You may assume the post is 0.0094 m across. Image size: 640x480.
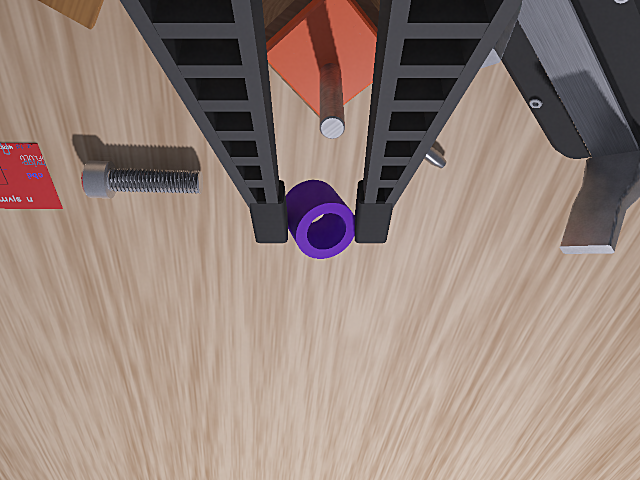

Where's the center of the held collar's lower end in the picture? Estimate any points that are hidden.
(309, 206)
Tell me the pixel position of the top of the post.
(332, 128)
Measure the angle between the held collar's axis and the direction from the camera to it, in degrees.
33°
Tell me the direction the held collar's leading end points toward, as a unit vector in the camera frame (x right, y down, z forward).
[-0.32, -0.50, 0.80]
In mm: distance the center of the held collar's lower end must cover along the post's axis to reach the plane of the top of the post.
45.1 mm
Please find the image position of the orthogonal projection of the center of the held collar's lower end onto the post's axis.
(334, 202)
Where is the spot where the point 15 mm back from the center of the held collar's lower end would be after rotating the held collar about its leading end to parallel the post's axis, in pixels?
(308, 238)
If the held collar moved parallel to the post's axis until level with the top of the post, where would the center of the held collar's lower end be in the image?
(311, 131)
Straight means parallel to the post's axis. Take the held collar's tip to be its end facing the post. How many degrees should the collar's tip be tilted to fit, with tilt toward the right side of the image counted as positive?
19°
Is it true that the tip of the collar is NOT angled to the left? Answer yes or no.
no
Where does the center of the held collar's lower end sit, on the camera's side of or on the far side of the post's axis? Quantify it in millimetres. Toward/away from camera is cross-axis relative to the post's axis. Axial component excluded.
far side, 1.4 mm
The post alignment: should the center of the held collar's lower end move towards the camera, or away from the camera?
towards
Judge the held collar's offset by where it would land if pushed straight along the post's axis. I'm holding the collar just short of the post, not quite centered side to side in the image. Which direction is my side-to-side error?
Leftward.
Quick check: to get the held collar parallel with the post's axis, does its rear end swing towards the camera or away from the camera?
away
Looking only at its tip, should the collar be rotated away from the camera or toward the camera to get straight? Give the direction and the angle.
Toward the camera, 9°
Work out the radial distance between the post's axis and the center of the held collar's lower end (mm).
7.8 mm
